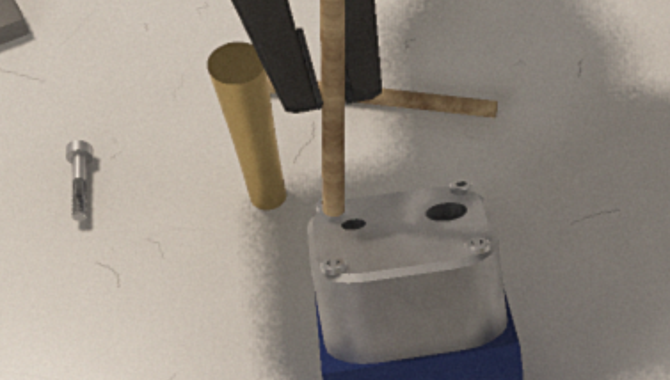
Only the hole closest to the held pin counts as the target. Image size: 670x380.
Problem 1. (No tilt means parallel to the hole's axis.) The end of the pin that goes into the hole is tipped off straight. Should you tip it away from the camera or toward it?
toward
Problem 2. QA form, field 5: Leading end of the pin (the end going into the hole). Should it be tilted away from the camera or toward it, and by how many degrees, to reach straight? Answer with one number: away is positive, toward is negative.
-15°
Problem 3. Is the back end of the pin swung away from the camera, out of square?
No
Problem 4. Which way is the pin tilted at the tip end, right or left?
Left
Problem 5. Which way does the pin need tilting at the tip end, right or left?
Right
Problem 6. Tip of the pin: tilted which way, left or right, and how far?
7° to the left
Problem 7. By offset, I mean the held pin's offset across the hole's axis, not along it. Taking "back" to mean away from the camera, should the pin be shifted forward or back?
forward
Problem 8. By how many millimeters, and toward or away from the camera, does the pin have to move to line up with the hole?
4 mm toward the camera.
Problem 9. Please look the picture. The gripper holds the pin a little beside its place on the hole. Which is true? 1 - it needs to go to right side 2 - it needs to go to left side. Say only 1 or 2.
1
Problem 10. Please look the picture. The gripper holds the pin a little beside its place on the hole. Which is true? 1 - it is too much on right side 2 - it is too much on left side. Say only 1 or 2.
2
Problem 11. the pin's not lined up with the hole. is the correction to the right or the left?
to the right
